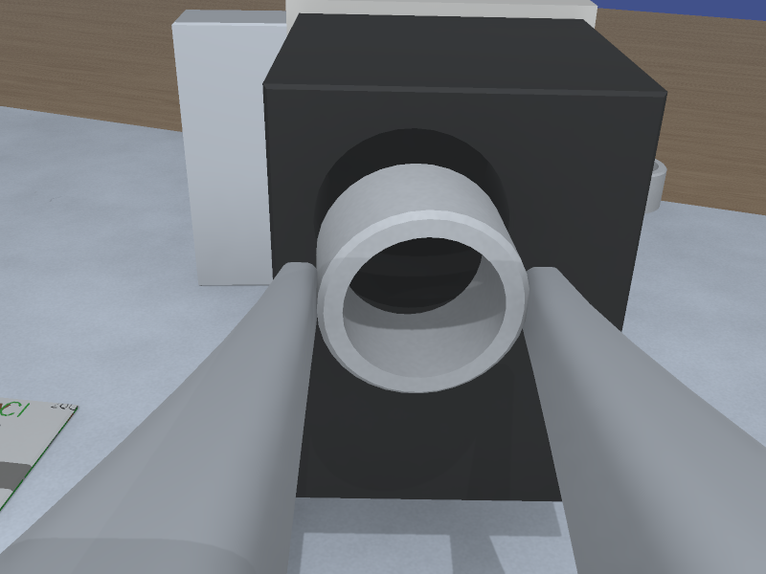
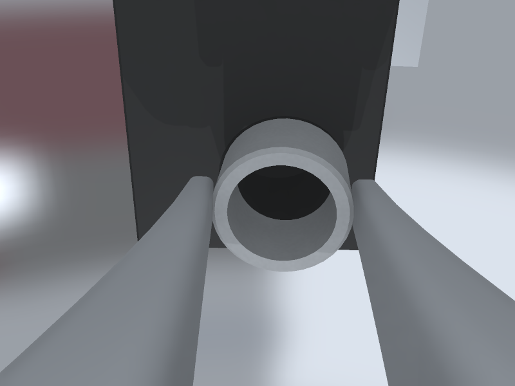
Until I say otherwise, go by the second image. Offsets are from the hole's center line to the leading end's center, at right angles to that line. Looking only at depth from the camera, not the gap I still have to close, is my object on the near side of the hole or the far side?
It's on the near side.
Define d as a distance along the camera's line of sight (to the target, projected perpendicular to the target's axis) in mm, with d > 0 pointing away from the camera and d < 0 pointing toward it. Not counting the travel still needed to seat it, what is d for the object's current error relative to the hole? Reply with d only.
-2
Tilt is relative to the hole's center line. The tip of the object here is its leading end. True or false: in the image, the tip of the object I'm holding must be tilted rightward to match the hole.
False
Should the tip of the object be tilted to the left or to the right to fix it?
The tip should be tilted to the left.
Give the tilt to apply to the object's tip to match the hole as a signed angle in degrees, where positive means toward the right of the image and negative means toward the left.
-4°
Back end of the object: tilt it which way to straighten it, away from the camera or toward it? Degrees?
Away from the camera, 2°
